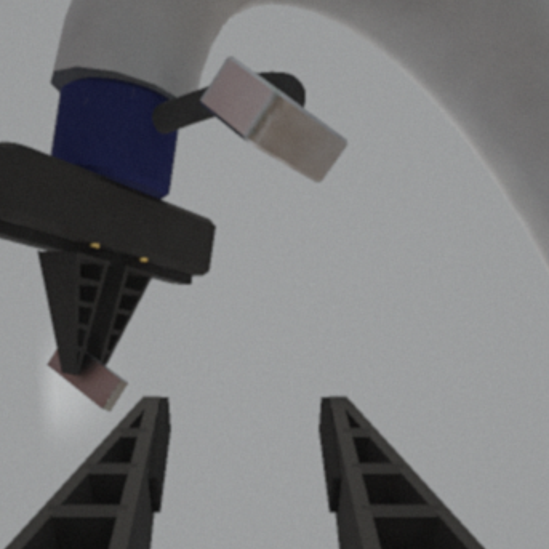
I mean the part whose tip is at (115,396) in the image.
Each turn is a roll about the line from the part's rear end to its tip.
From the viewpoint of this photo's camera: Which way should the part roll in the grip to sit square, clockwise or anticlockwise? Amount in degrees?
anticlockwise, 13 deg
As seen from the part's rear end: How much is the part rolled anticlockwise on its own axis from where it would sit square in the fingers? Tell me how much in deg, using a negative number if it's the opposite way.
+13
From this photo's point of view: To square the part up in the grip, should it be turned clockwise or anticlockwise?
anticlockwise
